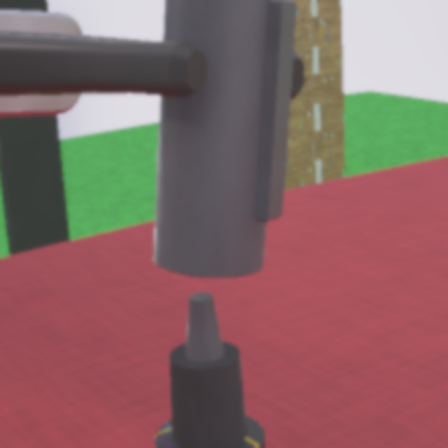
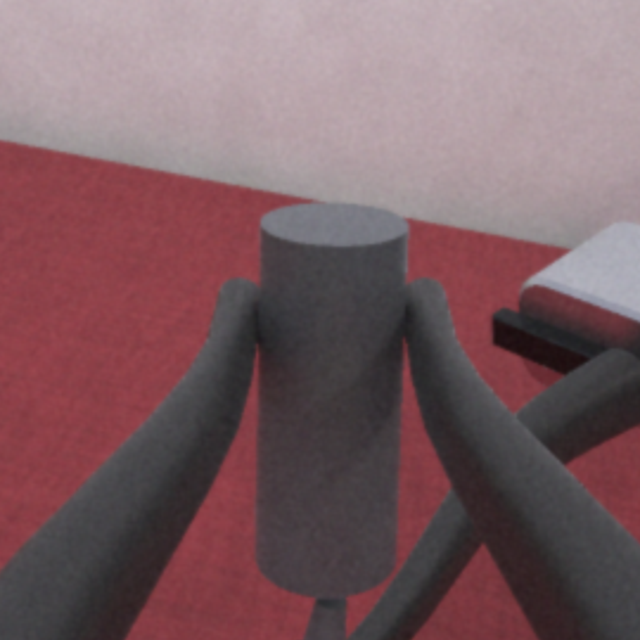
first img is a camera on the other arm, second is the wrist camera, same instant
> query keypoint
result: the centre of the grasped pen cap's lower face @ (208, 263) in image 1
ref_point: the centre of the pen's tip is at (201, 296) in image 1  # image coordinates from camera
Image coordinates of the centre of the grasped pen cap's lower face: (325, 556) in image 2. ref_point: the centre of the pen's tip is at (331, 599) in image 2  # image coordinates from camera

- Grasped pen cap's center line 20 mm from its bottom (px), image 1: (215, 145)
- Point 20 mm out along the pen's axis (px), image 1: (194, 182)
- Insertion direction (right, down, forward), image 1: [0.05, 0.92, 0.40]
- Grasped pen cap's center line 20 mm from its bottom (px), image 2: (329, 413)
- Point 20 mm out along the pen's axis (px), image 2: (353, 461)
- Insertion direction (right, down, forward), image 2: [-0.14, 0.98, 0.17]
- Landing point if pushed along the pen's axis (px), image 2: (319, 595)
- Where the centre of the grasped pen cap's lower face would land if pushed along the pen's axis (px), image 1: (210, 294)
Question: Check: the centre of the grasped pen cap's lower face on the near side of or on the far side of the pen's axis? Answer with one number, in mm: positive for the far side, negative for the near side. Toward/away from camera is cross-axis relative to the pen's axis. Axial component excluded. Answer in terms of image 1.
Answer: 0.6
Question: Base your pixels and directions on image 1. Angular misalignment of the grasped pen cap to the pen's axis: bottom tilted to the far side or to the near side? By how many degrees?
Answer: 4 degrees to the near side
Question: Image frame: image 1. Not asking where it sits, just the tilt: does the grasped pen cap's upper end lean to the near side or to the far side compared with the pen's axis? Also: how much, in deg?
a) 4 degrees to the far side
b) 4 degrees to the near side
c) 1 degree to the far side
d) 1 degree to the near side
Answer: a
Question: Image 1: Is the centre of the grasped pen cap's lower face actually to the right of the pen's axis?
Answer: Yes
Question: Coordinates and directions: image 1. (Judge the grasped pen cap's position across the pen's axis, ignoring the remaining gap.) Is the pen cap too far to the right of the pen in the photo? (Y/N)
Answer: Y
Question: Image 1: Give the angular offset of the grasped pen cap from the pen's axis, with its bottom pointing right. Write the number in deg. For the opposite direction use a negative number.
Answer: -6
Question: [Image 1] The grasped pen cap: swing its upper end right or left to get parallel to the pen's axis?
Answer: Left
